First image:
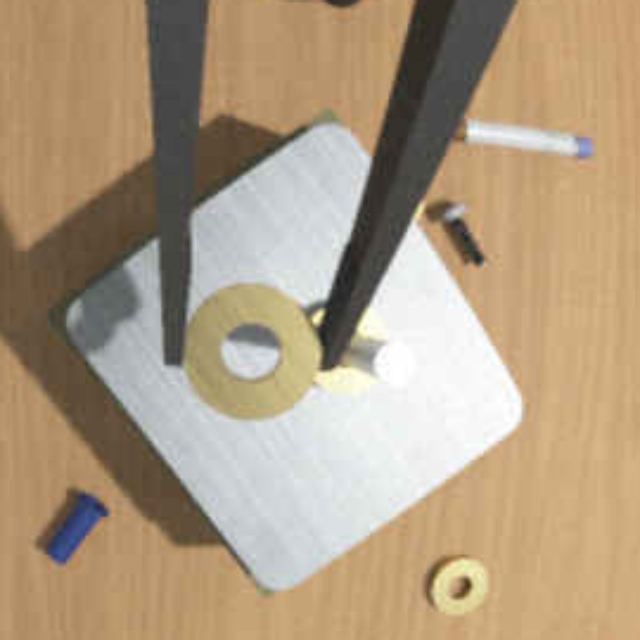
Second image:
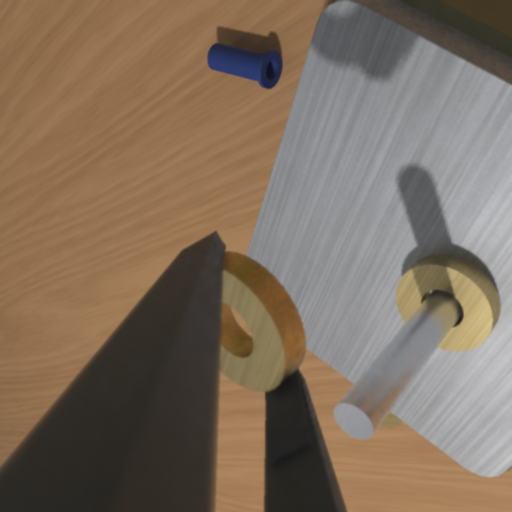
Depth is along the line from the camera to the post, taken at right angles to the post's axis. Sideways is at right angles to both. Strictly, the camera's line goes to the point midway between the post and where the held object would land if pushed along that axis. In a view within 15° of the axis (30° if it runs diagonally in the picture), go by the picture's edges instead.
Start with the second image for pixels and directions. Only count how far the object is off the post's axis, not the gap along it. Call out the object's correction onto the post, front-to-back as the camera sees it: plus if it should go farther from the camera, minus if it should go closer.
+20.4 mm
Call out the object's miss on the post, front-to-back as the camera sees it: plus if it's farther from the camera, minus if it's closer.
-20.4 mm
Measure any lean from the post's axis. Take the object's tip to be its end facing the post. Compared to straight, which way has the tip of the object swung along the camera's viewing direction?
Toward the camera
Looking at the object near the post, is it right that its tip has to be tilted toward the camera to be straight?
No
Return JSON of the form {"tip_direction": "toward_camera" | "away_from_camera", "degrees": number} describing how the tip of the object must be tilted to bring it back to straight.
{"tip_direction": "away_from_camera", "degrees": 3}
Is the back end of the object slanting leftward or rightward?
It slants leftward.
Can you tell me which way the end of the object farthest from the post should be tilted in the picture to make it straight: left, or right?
Right
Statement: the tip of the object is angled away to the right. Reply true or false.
true
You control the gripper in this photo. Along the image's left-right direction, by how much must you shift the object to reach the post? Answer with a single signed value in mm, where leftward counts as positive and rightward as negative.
-32.8 mm
